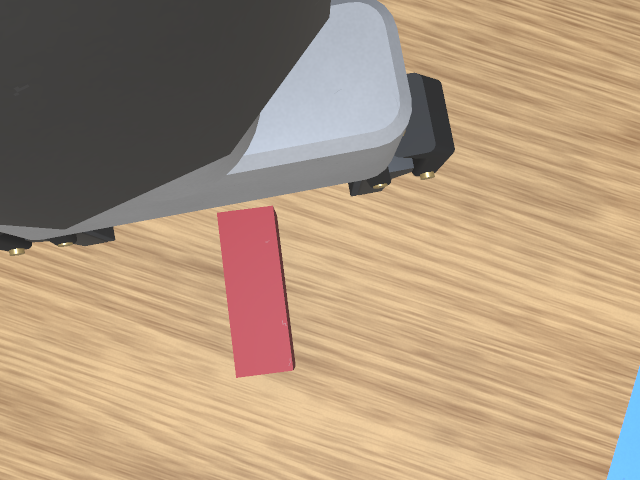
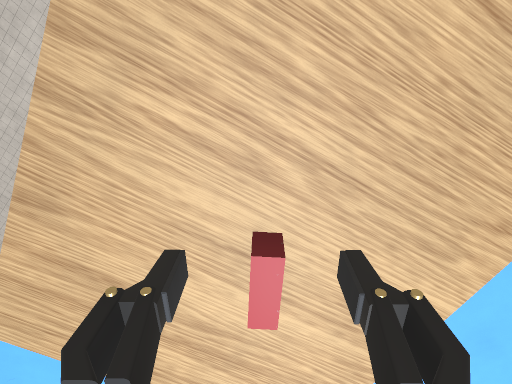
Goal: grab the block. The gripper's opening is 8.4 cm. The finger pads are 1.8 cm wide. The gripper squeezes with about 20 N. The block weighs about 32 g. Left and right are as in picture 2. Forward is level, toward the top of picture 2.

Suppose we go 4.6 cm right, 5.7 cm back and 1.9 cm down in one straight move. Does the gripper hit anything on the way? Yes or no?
Yes
